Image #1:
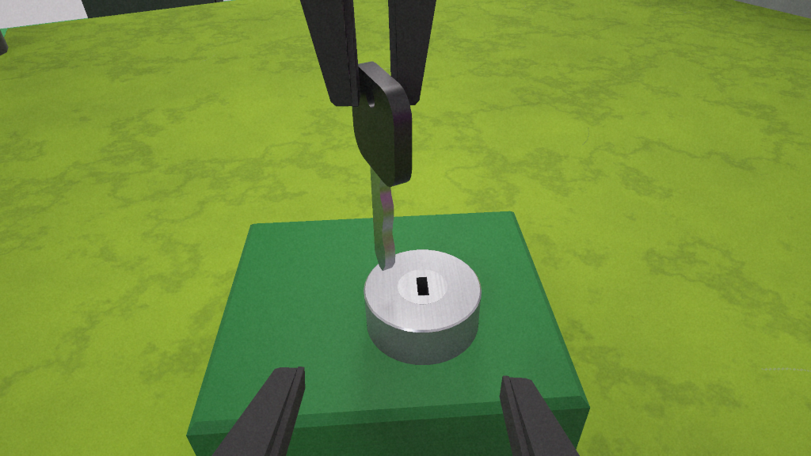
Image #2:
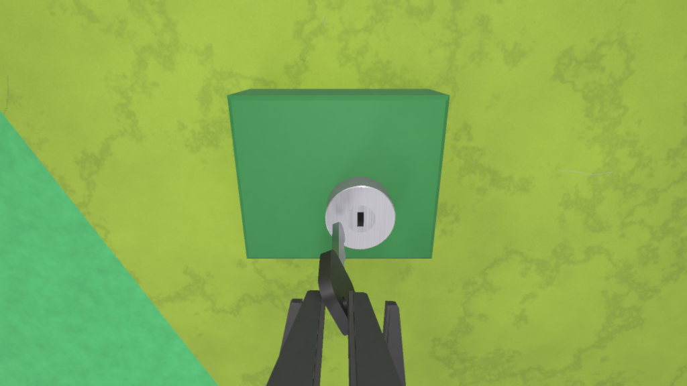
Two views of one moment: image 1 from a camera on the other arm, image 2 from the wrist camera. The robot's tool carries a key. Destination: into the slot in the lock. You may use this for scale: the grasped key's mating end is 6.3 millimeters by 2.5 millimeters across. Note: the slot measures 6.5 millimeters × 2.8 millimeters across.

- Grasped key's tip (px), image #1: (385, 266)
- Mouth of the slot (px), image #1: (422, 286)
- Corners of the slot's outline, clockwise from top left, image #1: (415, 277), (426, 276), (429, 295), (417, 296)
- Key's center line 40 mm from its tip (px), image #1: (379, 115)
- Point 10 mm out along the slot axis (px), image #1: (422, 255)
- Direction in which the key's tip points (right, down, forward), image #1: [-0.01, 0.77, 0.64]
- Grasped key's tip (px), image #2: (338, 225)
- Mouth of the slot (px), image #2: (360, 219)
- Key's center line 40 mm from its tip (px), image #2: (339, 295)
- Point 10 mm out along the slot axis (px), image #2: (361, 230)
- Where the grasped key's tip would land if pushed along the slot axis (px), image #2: (339, 218)
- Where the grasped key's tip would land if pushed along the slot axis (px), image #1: (386, 287)
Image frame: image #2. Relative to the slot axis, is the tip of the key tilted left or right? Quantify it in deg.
Left, 1°
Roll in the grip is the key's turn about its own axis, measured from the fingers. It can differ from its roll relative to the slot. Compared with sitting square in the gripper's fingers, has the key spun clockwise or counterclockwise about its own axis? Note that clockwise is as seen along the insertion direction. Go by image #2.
Counterclockwise
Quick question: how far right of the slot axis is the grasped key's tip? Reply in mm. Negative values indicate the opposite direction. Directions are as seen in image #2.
-9
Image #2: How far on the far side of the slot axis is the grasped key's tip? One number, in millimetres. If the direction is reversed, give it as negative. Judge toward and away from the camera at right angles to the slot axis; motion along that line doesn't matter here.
-1
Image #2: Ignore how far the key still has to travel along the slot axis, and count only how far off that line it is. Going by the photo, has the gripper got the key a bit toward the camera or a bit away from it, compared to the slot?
A bit toward the camera, 1 mm.
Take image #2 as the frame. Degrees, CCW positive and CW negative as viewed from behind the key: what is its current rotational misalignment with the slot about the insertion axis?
23°
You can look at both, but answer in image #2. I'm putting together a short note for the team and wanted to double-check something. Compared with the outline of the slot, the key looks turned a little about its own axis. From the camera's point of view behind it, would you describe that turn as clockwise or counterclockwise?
Counterclockwise
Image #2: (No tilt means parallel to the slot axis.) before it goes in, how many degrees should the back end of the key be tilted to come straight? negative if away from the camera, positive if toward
+3°
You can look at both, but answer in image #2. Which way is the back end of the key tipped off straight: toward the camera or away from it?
The back end is tipped away from the camera.
